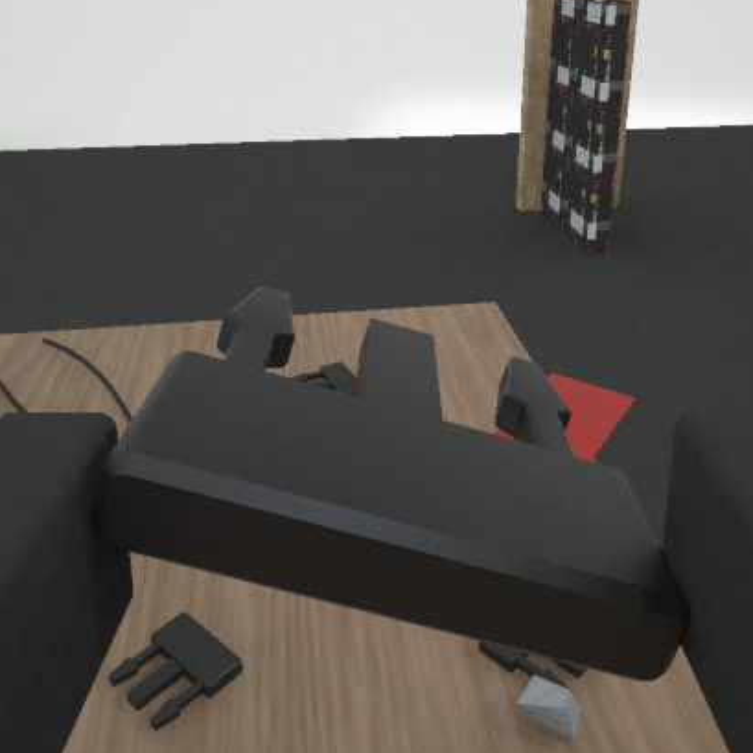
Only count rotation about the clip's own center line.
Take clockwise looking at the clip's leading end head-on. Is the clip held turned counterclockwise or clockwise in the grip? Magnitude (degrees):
Counterclockwise, 17 degrees
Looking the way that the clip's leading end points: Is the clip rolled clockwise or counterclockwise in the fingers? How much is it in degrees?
Clockwise, 17 degrees
